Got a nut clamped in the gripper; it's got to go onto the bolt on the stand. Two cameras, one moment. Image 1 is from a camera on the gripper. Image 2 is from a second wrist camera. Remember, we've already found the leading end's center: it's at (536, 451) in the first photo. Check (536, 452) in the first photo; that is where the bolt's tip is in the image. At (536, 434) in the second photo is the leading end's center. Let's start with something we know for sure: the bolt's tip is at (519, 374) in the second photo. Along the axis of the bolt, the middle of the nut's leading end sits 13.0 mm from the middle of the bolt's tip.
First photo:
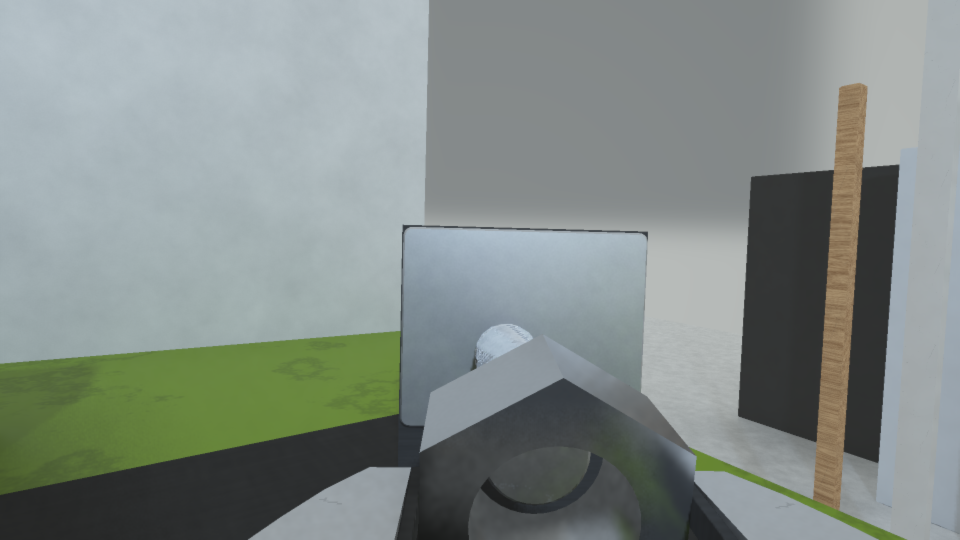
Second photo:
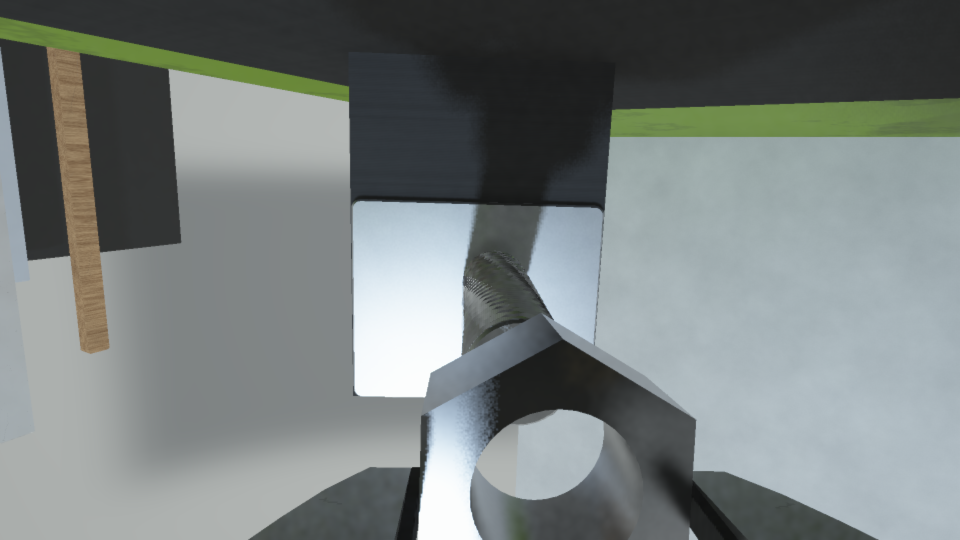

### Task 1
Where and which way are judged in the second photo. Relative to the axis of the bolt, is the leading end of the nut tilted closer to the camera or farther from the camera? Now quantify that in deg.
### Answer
farther, 5.6°
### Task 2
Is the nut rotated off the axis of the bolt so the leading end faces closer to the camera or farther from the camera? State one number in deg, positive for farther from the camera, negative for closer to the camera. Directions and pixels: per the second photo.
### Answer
+5.6
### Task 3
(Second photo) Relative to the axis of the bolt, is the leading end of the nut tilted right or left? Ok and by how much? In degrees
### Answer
left, 1.5°
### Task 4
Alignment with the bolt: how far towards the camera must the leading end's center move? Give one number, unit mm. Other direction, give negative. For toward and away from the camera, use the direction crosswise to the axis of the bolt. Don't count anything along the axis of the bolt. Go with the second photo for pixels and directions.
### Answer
+6.1
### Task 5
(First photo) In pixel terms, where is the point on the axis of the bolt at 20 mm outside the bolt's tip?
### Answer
(551, 503)
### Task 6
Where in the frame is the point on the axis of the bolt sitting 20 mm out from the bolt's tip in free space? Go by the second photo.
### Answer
(532, 422)
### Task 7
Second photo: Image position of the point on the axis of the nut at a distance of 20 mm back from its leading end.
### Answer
(556, 493)
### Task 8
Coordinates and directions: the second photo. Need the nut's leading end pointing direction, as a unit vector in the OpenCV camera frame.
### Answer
[-0.04, -0.08, 1.00]
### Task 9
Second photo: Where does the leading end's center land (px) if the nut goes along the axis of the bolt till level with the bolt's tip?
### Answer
(527, 401)
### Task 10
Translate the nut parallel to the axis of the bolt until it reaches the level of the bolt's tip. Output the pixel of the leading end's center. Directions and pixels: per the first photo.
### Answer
(528, 424)
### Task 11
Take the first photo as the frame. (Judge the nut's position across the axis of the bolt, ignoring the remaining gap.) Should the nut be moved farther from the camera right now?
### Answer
Yes
